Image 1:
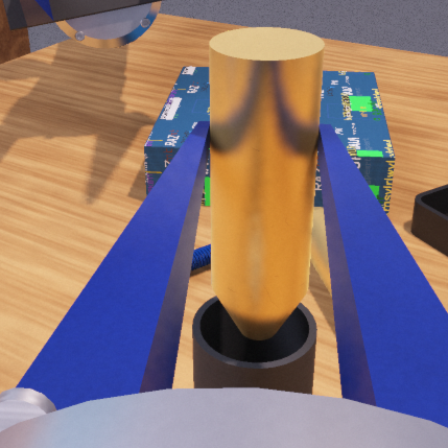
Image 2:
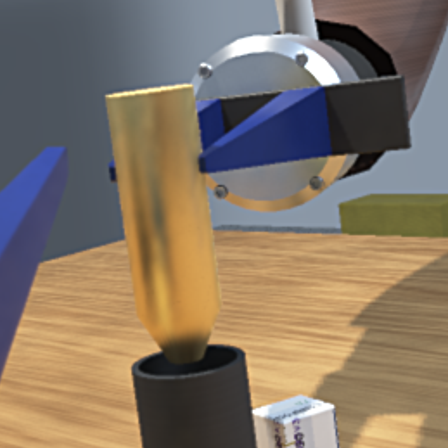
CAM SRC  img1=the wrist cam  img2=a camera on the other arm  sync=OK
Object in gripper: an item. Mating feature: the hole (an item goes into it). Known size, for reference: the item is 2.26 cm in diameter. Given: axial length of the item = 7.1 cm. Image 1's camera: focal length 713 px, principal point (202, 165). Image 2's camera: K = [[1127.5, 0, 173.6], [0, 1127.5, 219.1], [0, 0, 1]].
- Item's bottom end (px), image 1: (258, 328)
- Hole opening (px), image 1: (254, 325)
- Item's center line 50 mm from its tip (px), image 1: (263, 138)
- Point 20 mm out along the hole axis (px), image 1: (256, 255)
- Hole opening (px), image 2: (188, 360)
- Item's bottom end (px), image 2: (185, 358)
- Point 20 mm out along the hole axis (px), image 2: (177, 286)
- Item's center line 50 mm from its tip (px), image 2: (160, 171)
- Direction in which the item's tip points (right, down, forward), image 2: [0.13, 0.98, 0.14]
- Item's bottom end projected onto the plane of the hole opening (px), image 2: (186, 359)
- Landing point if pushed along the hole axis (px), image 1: (258, 328)

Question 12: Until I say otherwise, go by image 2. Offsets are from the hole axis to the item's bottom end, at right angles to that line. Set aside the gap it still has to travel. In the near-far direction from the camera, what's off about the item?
It's too far from the camera.

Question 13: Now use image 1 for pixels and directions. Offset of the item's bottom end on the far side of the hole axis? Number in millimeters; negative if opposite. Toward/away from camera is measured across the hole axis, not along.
-1
